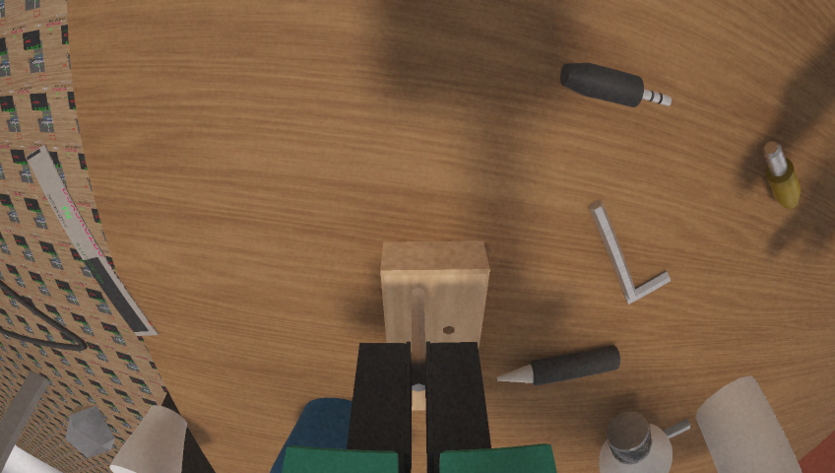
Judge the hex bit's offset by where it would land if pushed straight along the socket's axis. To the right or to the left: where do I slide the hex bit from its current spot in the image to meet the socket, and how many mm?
To the right, 10 mm
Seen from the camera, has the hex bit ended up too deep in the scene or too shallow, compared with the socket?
Too shallow
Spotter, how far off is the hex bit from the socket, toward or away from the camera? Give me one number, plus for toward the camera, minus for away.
+22 mm
